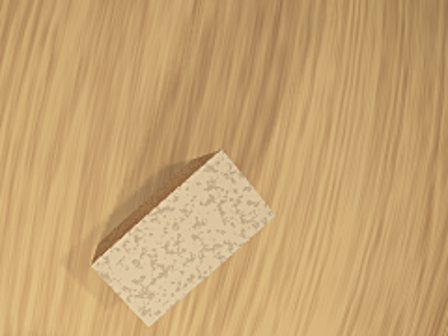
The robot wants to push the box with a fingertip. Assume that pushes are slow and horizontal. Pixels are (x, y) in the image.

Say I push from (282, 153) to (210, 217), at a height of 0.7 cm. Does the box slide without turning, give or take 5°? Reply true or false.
false
